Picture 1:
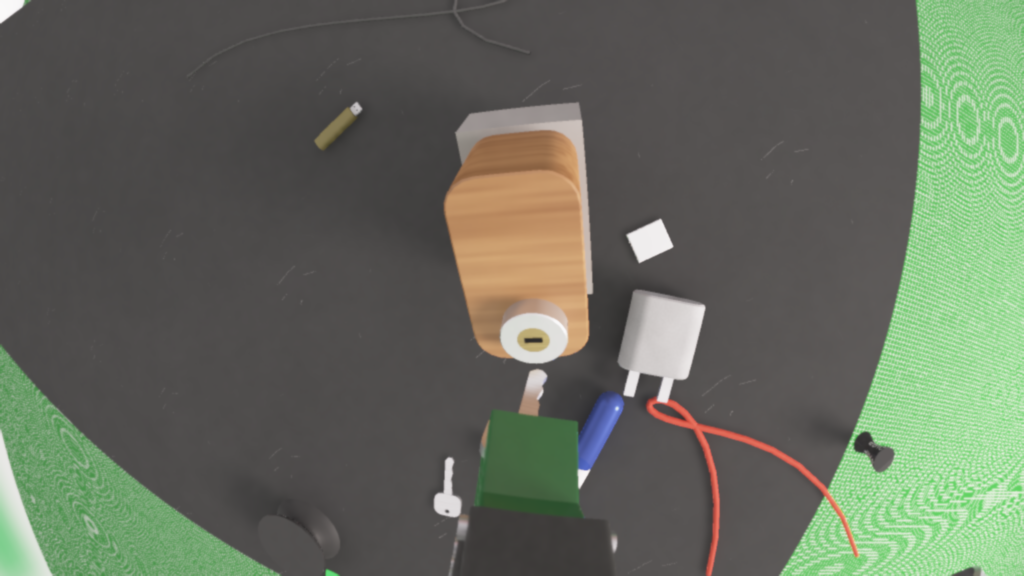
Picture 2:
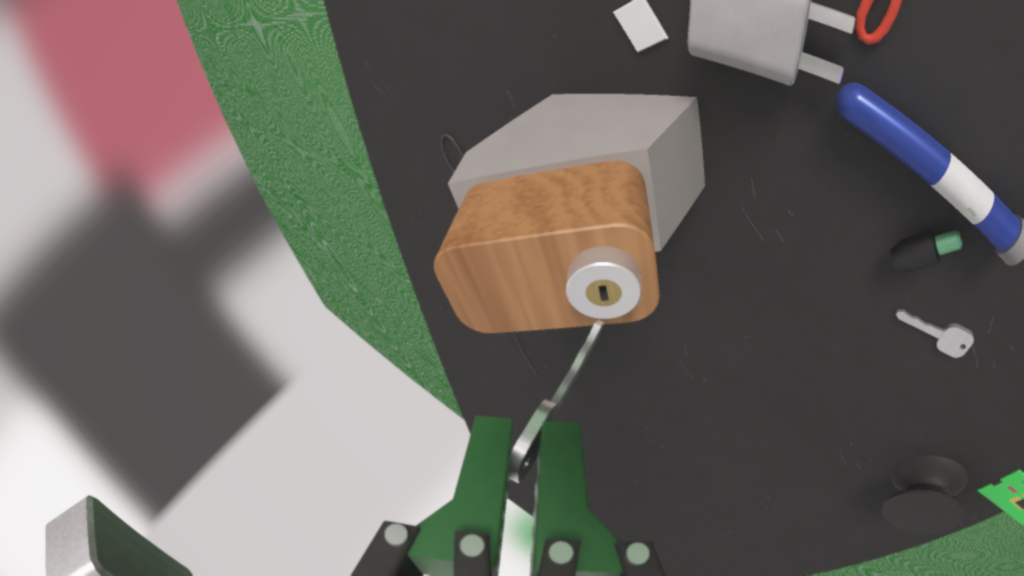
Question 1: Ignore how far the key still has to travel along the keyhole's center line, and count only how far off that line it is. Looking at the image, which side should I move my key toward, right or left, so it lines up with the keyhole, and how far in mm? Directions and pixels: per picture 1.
Left, 3.0 mm

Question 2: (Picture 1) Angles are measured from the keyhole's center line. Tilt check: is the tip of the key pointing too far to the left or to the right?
right

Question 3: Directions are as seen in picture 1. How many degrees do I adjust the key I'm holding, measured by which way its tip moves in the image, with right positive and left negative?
-4°

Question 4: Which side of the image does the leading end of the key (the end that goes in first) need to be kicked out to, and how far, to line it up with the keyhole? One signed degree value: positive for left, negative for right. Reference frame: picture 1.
4°

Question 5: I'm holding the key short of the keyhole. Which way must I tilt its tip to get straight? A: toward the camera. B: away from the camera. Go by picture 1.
A

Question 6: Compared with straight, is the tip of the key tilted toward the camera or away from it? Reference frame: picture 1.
The tip is tilted 21° away from the camera.

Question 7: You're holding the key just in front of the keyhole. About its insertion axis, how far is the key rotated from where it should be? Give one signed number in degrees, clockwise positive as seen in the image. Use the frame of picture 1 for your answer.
+17°

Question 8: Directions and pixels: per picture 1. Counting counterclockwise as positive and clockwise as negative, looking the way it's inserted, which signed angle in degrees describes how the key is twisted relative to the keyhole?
-17°
